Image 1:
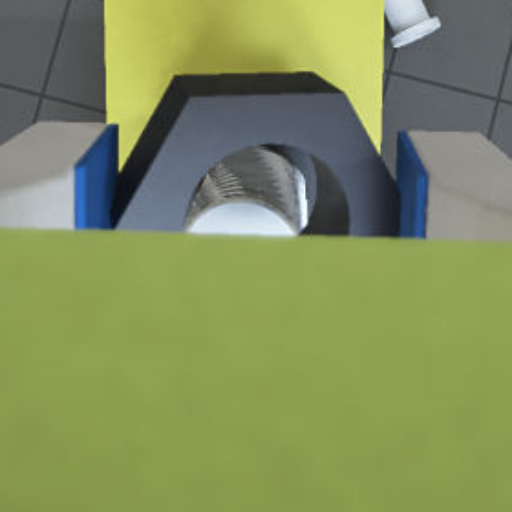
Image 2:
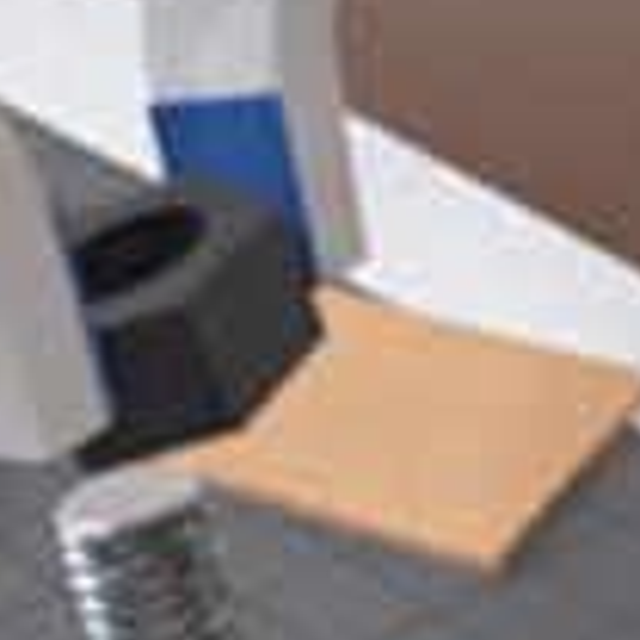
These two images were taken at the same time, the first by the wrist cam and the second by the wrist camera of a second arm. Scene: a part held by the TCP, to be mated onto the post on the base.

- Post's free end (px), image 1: [240, 259]
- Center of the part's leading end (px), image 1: [243, 189]
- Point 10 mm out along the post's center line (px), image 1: [236, 282]
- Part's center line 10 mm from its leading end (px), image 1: [257, 210]
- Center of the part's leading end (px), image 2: [180, 381]
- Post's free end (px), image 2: [127, 493]
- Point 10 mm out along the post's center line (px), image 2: [106, 419]
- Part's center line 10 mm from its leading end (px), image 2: [147, 308]
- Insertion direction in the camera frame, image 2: [0.23, 0.88, 0.42]
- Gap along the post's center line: 0.0160 m
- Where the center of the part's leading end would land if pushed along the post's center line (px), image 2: [212, 506]
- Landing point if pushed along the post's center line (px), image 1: [249, 162]
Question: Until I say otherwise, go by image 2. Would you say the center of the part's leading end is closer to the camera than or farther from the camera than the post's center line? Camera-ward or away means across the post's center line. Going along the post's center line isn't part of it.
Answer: Closer
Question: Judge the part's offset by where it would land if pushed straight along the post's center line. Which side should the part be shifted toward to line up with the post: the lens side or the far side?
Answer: the far side
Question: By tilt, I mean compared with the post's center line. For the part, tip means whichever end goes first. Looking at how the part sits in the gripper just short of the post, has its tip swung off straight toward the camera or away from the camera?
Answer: Its tip has swung 9° away from the camera.
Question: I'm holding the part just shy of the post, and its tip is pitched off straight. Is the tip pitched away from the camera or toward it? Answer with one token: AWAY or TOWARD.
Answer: AWAY
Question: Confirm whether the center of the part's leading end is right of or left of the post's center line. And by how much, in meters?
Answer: 0.0097 m right
